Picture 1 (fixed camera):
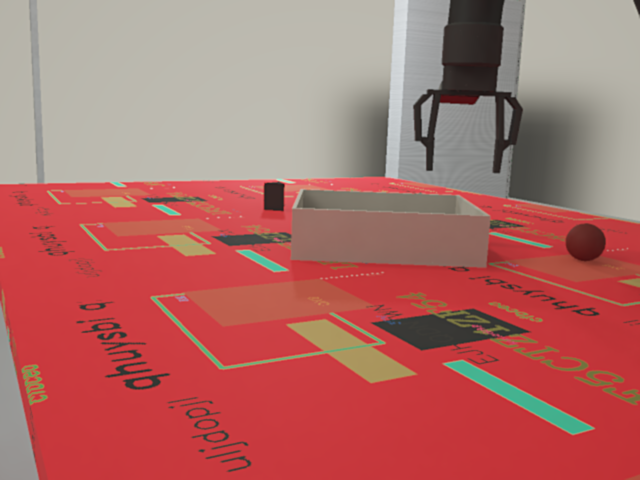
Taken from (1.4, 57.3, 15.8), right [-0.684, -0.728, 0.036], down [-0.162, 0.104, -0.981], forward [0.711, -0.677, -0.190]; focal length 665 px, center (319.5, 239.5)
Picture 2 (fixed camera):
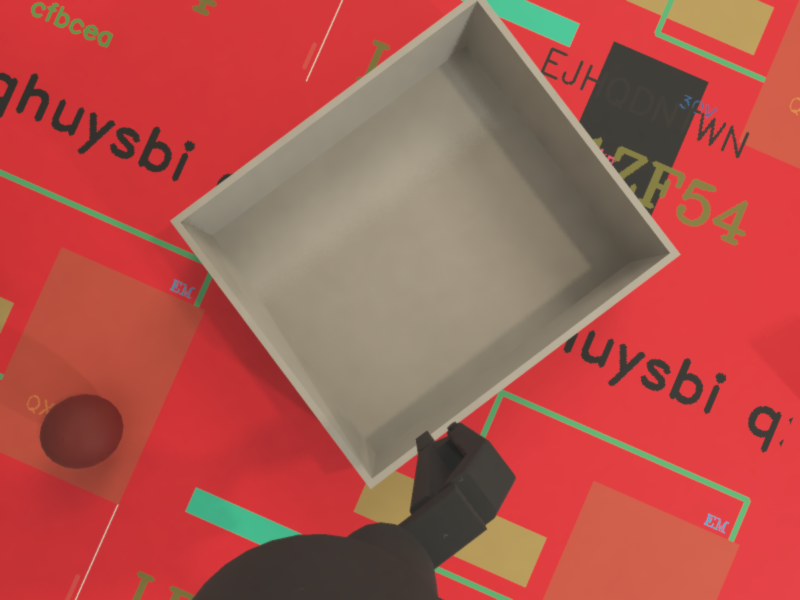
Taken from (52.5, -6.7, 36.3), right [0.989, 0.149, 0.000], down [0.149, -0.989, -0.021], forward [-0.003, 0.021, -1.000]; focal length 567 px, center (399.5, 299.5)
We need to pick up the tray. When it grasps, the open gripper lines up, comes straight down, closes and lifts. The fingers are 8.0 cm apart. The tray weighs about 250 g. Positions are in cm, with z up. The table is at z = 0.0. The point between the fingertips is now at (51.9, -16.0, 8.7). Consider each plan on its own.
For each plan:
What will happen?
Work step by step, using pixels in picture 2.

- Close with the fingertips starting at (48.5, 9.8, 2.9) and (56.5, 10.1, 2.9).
Open fingertips: (374, 27) and (508, 42)
Their height above the table: 2.9 cm
Way in: clear.
The fingers overlap it by 2.7 cm from their tips.
They meet a corner or a slope.
That's too steep for friction to hold.
Answer: It slips out as the fingers close.

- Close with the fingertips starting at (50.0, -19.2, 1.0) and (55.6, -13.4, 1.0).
Open fingertips: (329, 505) and (432, 427)
Their height above the table: 1.0 cm
Way in: a finger hits the tray at (441, 426).
Answer: A finger hits the tray on the way in.

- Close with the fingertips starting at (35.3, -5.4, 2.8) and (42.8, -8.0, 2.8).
Open fingertips: (115, 246) and (234, 308)
Their height above the table: 2.8 cm
Way in: a finger hits the tray at (236, 304).
Answer: A finger hits the tray on the way in.
